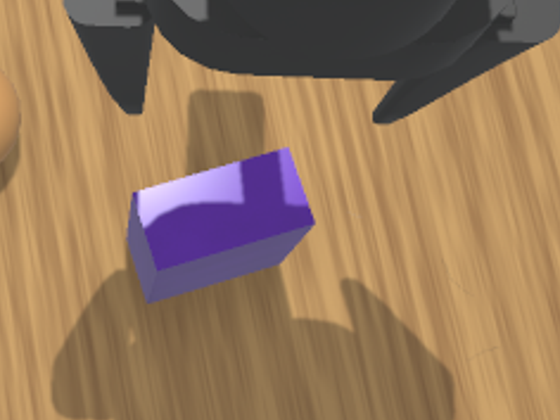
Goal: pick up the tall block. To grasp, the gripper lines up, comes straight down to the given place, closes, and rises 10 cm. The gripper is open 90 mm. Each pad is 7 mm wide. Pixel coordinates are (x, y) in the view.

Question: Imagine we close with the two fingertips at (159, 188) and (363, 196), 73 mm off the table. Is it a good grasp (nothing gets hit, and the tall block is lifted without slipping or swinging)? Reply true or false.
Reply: false
